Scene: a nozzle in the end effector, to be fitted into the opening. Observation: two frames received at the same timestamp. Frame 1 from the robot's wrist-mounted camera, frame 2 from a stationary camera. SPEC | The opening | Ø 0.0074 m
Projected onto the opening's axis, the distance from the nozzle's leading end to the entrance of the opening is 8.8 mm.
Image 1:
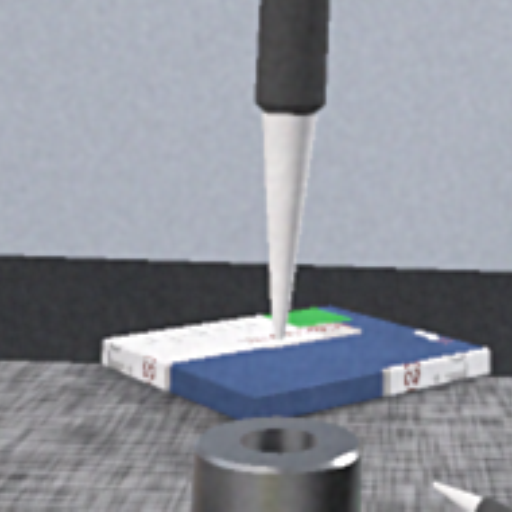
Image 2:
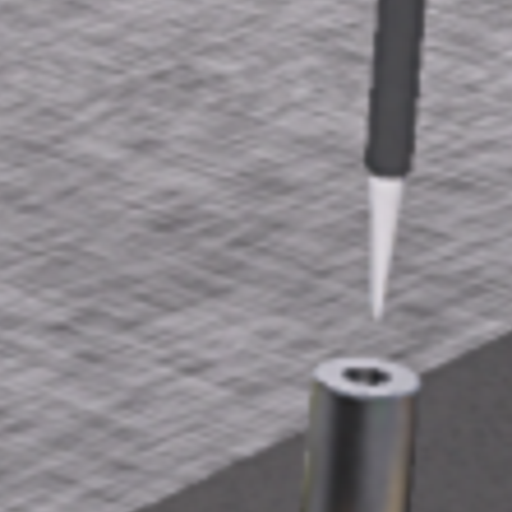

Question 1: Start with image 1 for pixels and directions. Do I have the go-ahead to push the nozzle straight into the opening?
Yes. It's lined up and straight, so guide it straight in.
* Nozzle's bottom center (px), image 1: [279, 339]
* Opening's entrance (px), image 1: [279, 440]
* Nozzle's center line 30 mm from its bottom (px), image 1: [294, 17]
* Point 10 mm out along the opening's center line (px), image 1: [284, 327]
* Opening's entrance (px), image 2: [366, 376]
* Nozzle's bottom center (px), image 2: [376, 316]
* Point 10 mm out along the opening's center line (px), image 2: [372, 308]
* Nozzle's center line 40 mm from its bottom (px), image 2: [398, 42]
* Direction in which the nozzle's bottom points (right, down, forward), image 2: [-0.07, 0.98, 0.18]
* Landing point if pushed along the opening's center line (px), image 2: [371, 376]
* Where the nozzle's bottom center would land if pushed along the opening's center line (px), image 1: [274, 438]
